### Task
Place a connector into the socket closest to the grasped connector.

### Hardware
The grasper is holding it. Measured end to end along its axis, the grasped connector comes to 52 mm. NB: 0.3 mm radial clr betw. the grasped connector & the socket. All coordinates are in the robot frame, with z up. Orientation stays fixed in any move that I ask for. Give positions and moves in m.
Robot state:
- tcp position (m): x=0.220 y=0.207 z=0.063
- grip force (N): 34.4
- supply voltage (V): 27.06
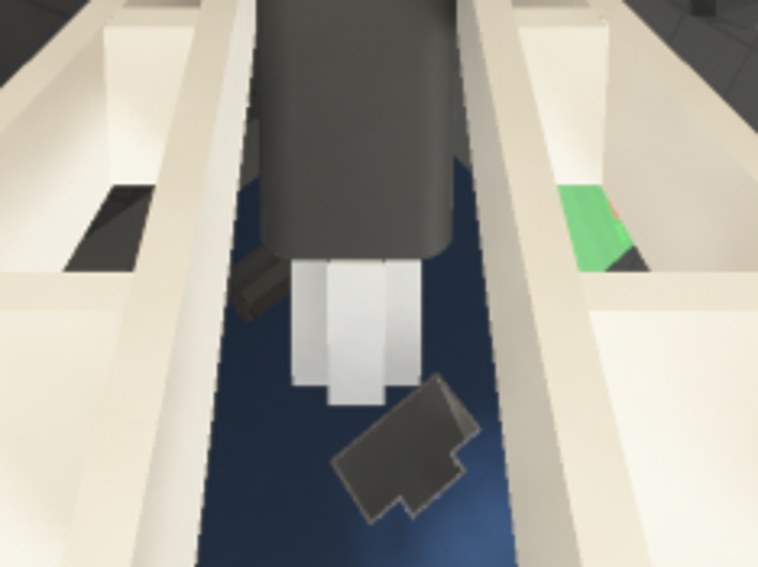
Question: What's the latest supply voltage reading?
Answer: 27.06 V
